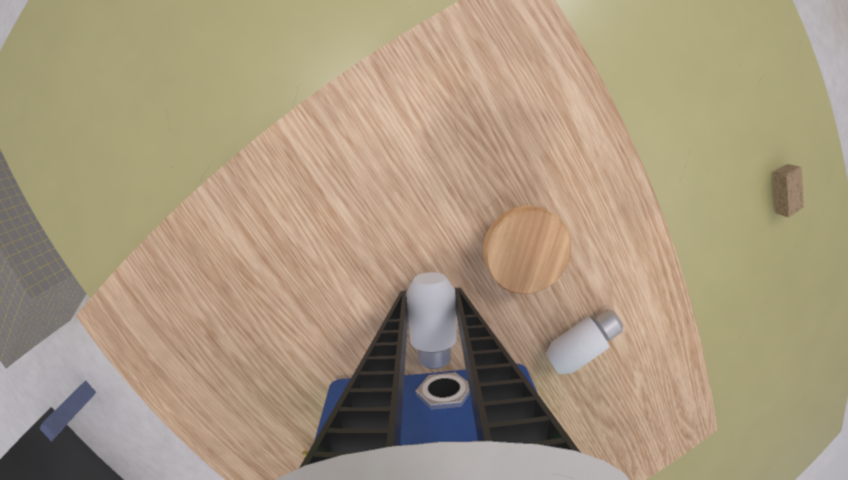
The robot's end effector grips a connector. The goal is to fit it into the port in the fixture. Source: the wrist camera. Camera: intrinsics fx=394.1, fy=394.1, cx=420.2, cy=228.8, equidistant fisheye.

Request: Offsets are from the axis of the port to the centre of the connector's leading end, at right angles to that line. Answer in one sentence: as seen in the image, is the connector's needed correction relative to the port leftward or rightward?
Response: Its needed correction is rightward.

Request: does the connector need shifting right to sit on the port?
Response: yes

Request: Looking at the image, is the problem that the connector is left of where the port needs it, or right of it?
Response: It's left of it.
